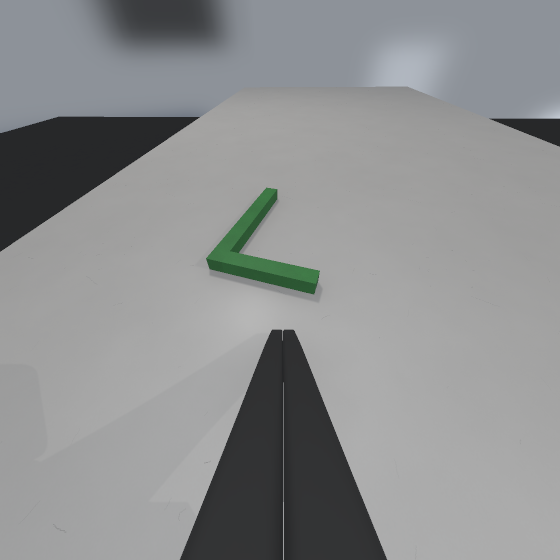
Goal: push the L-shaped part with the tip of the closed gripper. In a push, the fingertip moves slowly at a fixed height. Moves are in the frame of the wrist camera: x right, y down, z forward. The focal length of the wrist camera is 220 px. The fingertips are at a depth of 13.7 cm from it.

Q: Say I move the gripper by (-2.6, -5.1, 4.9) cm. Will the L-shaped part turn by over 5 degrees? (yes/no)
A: no

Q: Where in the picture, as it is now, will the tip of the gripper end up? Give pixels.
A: (251, 260)

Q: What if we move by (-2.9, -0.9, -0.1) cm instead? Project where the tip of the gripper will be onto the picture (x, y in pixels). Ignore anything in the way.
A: (235, 321)

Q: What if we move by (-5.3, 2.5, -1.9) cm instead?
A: (185, 391)
